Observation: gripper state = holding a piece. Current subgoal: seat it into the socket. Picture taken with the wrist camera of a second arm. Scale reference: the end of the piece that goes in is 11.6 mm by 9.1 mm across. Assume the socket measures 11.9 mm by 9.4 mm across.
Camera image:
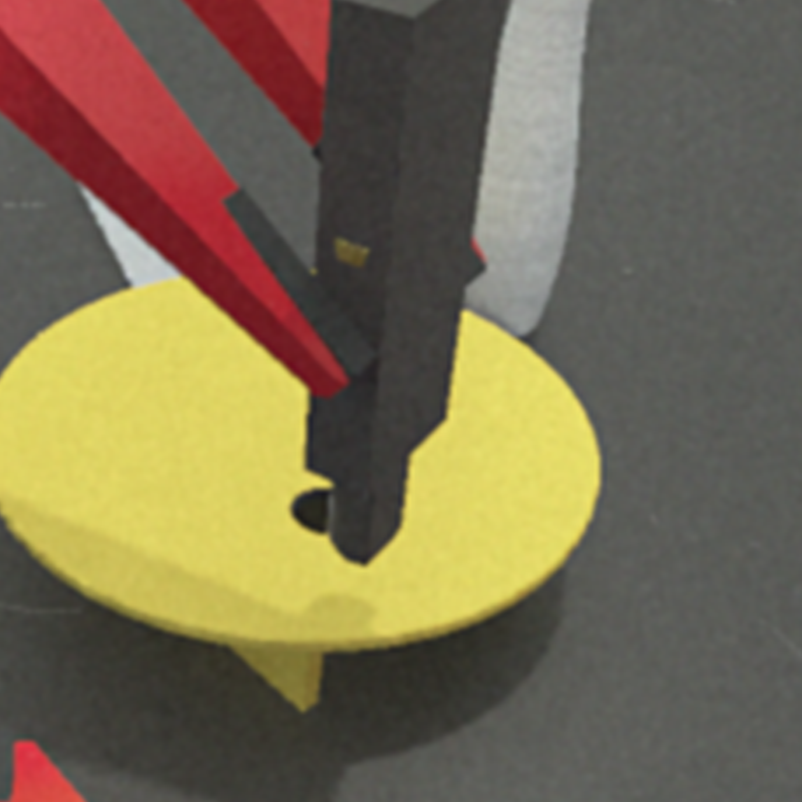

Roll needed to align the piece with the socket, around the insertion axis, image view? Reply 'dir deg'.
cw 14.5

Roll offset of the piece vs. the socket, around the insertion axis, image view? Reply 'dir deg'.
ccw 14.5

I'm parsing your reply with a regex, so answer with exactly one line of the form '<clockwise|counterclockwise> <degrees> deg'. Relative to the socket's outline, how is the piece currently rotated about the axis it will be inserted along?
counterclockwise 14.5 deg

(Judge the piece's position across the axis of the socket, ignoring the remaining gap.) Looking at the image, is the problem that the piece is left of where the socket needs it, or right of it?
It's right of it.

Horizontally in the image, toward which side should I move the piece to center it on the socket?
The left.

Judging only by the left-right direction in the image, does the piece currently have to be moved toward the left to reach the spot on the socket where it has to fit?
Yes

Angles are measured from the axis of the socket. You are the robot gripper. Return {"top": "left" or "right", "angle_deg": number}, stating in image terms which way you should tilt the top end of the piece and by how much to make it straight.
{"top": "right", "angle_deg": 2.5}

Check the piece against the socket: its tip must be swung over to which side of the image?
Left

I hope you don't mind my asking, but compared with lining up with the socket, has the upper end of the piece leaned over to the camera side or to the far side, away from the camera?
Camera side

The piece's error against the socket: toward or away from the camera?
Toward

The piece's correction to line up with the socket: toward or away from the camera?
Away
